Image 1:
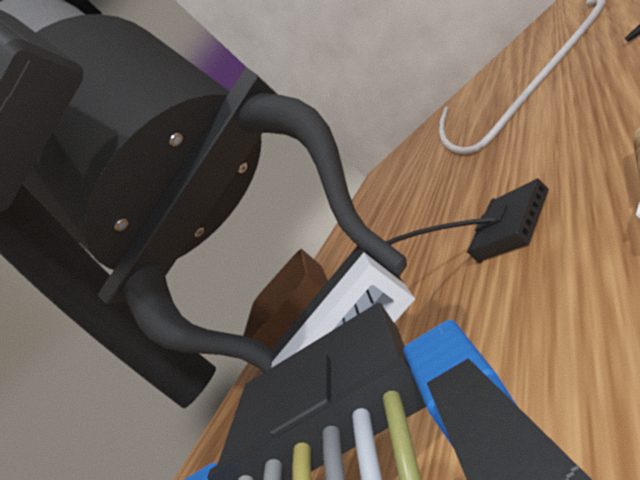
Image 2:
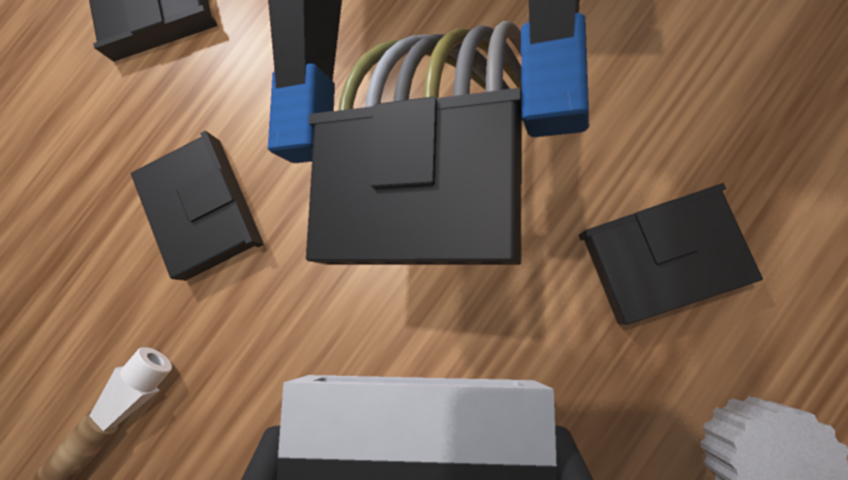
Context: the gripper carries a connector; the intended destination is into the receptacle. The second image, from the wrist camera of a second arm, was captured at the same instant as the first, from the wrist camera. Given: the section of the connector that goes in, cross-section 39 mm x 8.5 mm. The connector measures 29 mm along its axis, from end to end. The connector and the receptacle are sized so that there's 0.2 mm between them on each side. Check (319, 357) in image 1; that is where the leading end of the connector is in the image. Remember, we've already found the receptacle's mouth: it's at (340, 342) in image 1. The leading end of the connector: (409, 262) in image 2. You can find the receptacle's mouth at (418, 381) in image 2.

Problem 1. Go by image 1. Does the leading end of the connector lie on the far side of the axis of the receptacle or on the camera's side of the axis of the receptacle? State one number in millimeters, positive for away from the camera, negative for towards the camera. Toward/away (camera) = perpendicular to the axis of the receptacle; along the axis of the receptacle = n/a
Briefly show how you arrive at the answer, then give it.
Image 1: leading end at (319, 357), receptacle at (340, 342)
Image 2: leading end at (409, 262), receptacle at (418, 381)
Let g be the gap along the axis, d the offset away from image 1's camera, and s the offset to the right in image 1
s ≈ -6.0 mm
In image 1 it looks 2.5 mm out along the axis: 0.48 g + 0.88 d + 0.04 s = 2.5
In image 2 it looks 20.5 mm out along the axis: 1.0 g + 0.06 d + 0.06 s = 20.5
Solving: g = 21.4 mm, d = -8.5 mm
=> -8.5
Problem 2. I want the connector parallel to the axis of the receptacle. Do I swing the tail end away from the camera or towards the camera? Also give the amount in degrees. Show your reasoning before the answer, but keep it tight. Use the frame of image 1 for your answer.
Leading end at (319, 357)
20 mm back along its center line: (317, 409)
If it were straight, that would be at (323, 411)
The difference has a component of 2.8 px towards the camera
At about 4.53 px/mm, that's 2.8 / 4.53 = 0.6 mm
Its tail end leans asin(0.6 / 20) = 2° that way, so its leading end points away from the camera
=> Away, 2°
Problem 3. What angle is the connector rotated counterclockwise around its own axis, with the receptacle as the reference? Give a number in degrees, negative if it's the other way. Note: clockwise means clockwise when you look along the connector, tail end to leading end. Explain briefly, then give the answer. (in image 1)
Across its leading end, its midline runs from (253, 397) to (389, 314)
Matched to the receptacle, that would run from (270, 413) to (372, 296)
So it's rolled about 18° clockwise
=> -18
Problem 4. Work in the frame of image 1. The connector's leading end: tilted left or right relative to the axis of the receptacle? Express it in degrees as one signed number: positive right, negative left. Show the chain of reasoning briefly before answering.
Leading end at (319, 357)
20 mm back along its center line: (317, 409)
If it were straight, that would be at (323, 411)
The difference has a component of 5.7 px left
At about 5.23 px/mm, that's 5.7 / 5.23 = 1.1 mm
Its tail end leans asin(1.1 / 20) = 3° that way, so its leading end points right
=> +3
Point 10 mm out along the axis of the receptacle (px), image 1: (344, 360)
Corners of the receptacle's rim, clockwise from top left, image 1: (372, 283), (395, 301), (311, 397), (287, 381)
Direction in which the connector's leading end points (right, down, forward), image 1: [0.02, -0.22, 0.98]
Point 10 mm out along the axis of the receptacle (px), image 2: (419, 328)
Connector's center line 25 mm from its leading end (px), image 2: (414, 130)
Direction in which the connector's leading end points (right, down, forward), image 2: [-0.03, 0.99, -0.13]
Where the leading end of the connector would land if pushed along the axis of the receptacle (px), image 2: (406, 386)
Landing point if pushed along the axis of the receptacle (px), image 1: (316, 318)
